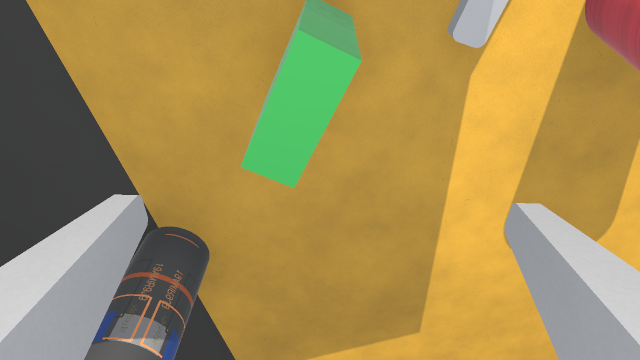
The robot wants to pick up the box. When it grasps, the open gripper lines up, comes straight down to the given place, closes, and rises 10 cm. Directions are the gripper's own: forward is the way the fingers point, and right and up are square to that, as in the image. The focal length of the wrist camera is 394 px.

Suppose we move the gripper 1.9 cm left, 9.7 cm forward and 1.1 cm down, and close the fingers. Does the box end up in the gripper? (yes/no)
yes
